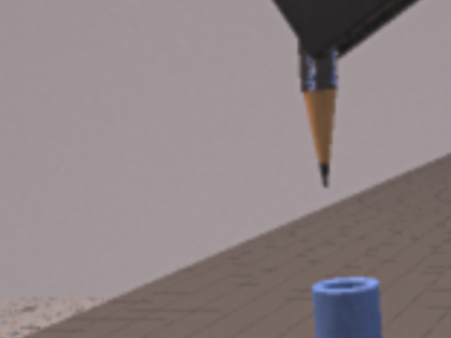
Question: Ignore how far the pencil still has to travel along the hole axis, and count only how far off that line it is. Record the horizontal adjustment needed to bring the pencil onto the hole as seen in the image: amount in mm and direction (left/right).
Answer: 3 mm right
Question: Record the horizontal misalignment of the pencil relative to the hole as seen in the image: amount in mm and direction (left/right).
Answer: 3 mm left
